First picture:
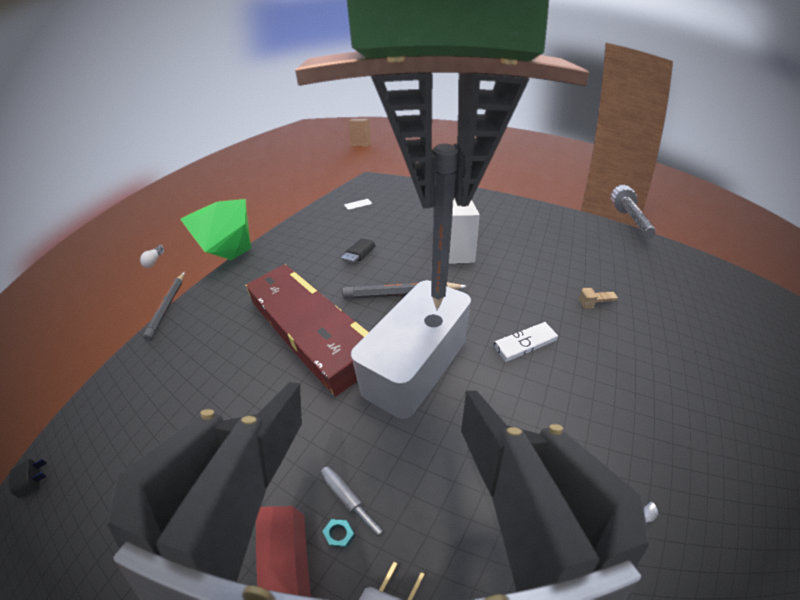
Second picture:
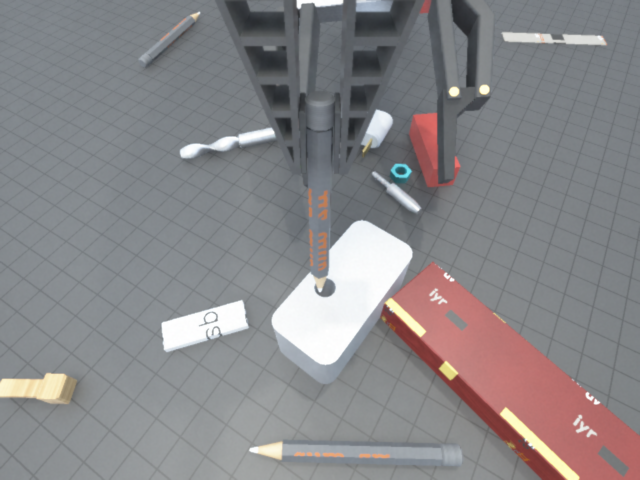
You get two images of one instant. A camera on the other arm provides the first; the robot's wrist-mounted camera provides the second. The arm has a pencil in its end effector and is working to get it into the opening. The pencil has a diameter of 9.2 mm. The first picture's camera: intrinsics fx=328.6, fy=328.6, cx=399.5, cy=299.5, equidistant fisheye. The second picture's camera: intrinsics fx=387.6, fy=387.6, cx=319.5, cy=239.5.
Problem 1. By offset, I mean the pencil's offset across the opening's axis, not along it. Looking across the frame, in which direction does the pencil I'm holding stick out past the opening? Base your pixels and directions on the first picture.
To the right.
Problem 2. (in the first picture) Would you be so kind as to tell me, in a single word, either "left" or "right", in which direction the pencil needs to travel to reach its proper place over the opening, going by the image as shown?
left
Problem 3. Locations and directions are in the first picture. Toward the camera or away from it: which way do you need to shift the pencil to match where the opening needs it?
Toward
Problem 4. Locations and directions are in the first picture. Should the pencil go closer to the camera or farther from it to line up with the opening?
Closer
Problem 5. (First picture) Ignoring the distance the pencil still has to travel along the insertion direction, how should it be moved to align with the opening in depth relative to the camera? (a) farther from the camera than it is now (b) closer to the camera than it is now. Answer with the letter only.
b
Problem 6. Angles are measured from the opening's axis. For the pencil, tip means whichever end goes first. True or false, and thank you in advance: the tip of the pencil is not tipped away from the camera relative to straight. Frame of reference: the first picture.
False
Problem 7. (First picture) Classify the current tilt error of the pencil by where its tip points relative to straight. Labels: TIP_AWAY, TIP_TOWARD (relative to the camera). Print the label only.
TIP_AWAY
